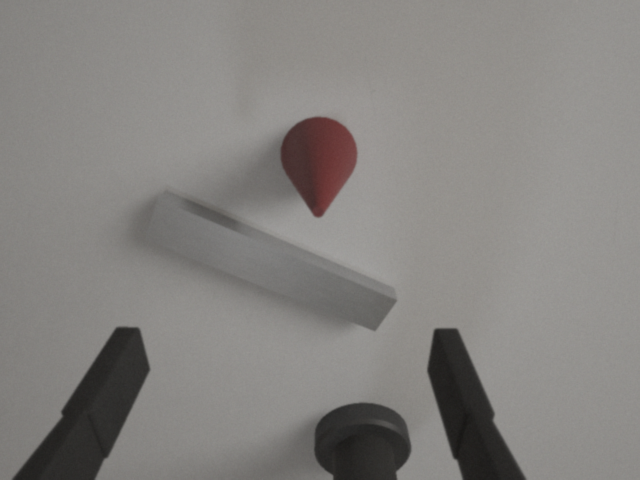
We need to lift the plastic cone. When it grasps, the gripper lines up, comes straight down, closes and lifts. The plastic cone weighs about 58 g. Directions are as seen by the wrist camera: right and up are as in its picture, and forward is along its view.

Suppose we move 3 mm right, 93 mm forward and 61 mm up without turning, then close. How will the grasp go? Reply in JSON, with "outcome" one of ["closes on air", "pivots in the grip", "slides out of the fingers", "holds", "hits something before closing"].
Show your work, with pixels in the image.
Open fingertips: (222, 192) and (390, 193)
Their height above the table: 52 mm
Way in: clear.
The fingers overlap it by 35 mm from their tips.
Width at the pads: 23 mm
Once gripped, the pads press on it about 15° from head-on.
Weight: about 58 g
Center of mass: (318, 168), 3 mm horizontally from the middle of where it's gripped
The pads can hold that.
Answer: {"outcome": "holds"}
